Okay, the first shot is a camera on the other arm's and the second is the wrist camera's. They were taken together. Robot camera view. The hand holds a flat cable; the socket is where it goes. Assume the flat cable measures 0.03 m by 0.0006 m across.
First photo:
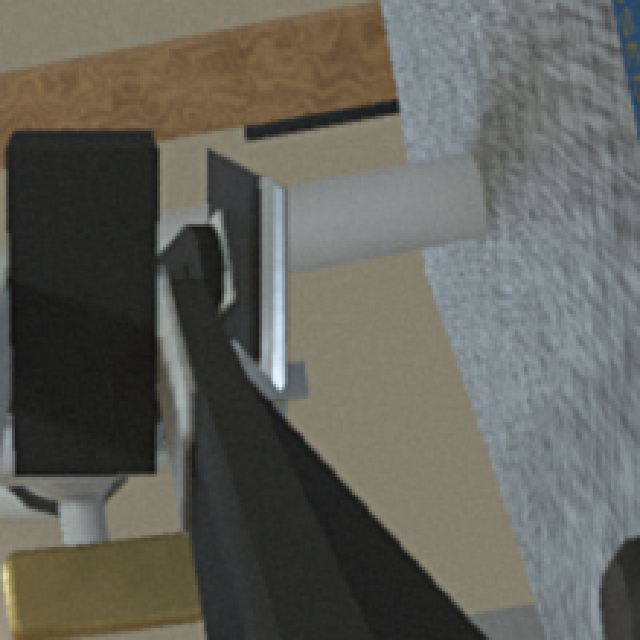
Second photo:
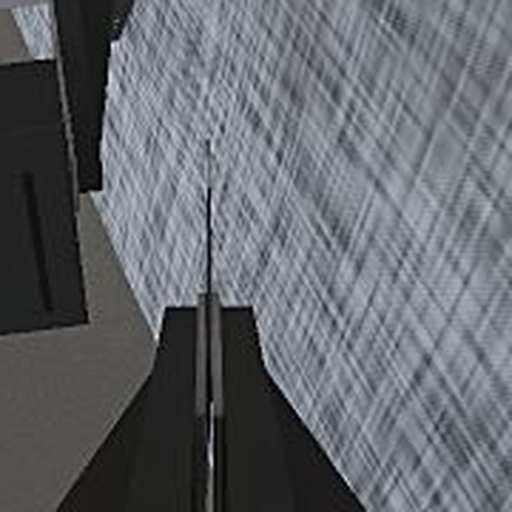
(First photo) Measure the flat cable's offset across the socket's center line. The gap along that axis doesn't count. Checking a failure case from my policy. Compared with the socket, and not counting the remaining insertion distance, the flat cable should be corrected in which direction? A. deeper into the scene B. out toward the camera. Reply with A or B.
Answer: B

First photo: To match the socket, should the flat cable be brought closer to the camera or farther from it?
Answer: Closer

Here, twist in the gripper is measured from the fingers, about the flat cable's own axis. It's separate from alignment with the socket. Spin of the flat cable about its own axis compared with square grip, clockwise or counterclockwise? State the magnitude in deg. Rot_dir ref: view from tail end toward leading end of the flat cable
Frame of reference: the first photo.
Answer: clockwise, 1°

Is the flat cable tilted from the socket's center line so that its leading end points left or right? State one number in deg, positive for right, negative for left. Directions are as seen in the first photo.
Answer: 10

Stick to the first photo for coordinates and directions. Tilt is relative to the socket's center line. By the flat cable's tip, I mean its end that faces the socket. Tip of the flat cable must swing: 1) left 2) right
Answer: 1

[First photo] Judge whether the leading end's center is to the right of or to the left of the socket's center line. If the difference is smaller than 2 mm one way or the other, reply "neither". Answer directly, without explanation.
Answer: right
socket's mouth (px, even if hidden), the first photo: (106, 271)
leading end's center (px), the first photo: (285, 292)
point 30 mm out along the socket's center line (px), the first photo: (102, 220)
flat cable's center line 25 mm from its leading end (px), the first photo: (233, 251)
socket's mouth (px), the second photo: (39, 248)
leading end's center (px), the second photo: (207, 217)
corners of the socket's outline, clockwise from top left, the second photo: (22, 174), (32, 173), (54, 313), (45, 314)
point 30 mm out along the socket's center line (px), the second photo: (56, 407)
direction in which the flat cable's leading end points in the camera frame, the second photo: [0.02, -0.66, 0.75]
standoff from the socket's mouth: 2.1 mm
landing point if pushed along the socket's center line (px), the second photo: (204, 207)
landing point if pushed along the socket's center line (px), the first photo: (288, 296)
